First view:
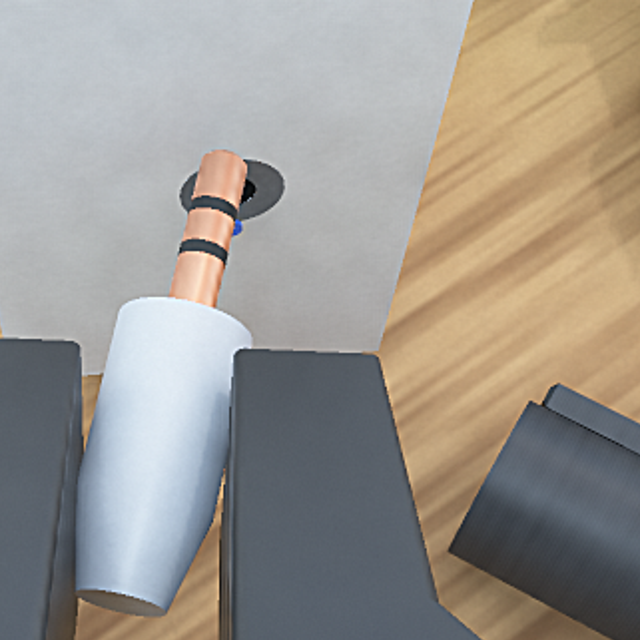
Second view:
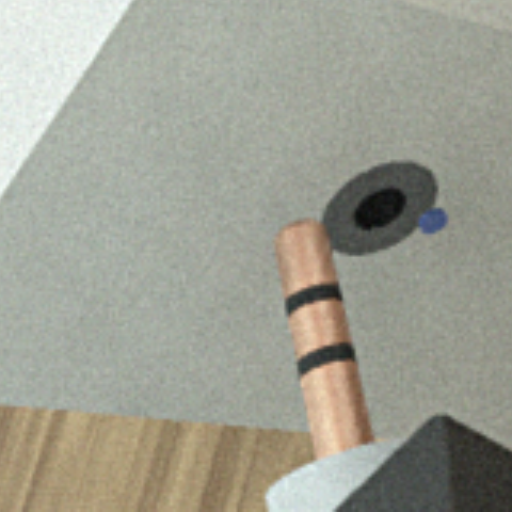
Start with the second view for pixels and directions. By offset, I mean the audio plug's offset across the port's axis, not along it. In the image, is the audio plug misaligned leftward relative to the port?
Yes
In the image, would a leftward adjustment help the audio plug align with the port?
No
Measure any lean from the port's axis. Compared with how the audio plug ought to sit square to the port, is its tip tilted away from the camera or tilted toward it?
Toward it
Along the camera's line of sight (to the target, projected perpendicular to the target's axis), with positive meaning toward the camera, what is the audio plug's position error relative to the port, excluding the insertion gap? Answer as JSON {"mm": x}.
{"mm": 4.7}
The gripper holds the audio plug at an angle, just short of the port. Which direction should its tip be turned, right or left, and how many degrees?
Left, 9 degrees
